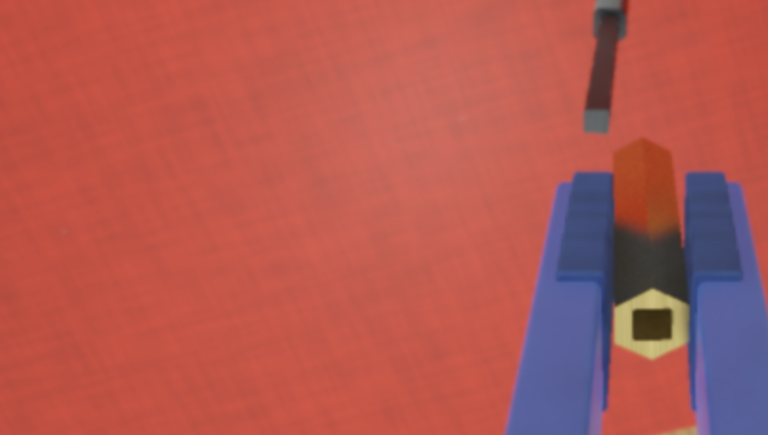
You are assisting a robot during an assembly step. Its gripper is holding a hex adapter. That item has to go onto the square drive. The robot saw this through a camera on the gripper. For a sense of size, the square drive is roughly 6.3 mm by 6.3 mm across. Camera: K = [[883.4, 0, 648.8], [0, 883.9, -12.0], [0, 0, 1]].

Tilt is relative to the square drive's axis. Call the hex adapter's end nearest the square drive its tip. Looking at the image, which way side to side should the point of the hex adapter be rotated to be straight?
Right

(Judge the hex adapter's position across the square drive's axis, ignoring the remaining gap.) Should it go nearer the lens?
No

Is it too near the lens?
Yes

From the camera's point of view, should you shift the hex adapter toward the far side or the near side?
The far side

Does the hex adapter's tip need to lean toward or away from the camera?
It needs to lean away from the camera.

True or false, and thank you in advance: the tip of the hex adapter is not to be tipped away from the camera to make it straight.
False

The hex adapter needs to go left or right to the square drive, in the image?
Left

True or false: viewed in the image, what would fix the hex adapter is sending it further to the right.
False

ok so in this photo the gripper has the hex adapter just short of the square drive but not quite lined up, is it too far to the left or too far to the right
too far to the right
